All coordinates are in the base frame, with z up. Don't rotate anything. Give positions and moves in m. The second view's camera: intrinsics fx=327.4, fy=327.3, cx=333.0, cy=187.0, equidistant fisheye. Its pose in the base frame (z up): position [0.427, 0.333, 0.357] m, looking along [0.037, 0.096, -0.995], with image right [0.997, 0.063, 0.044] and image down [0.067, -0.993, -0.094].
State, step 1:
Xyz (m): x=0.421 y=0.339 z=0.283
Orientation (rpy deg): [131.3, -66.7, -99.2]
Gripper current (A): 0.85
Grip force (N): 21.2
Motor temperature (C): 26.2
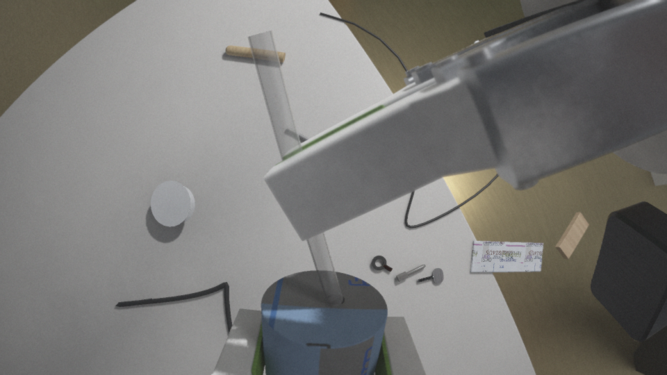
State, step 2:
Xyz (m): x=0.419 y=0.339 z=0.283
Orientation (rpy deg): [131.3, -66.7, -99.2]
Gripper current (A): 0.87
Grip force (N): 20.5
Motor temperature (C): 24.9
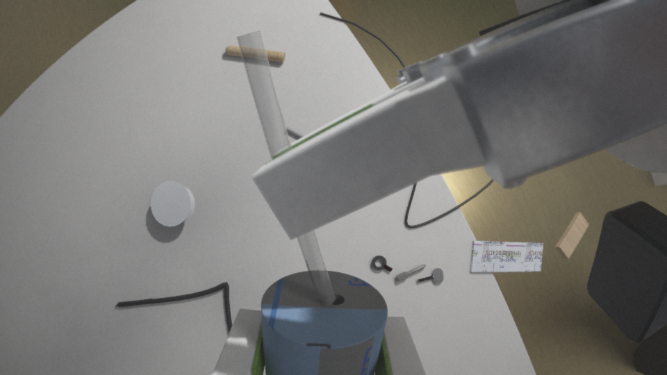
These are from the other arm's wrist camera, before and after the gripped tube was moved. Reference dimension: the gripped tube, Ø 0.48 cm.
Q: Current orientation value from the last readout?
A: [131.3, -66.7, -99.2]
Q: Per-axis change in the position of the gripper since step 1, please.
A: x=-0.002 y=0.000 z=0.000
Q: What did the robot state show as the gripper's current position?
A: x=0.419 y=0.339 z=0.283
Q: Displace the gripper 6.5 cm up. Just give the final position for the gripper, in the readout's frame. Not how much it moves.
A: x=0.419 y=0.339 z=0.348
